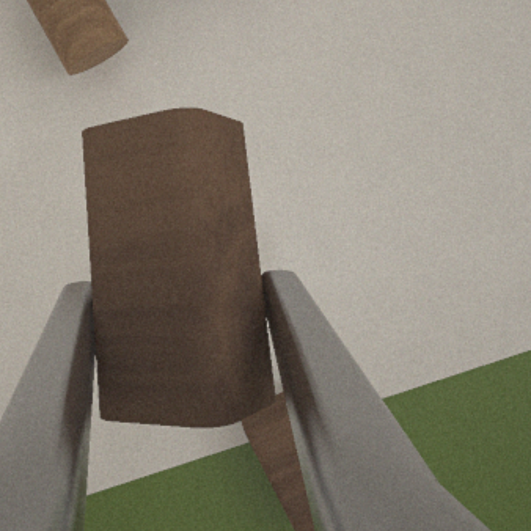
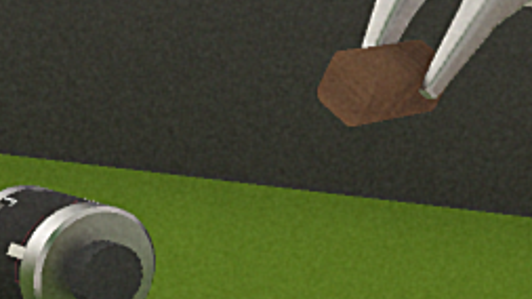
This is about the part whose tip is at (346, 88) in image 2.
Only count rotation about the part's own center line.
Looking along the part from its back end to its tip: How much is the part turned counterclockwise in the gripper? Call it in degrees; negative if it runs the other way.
30
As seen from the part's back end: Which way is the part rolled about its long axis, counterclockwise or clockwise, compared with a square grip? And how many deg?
counterclockwise, 30°
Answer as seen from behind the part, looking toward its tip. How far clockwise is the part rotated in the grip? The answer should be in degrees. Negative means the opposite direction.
-30
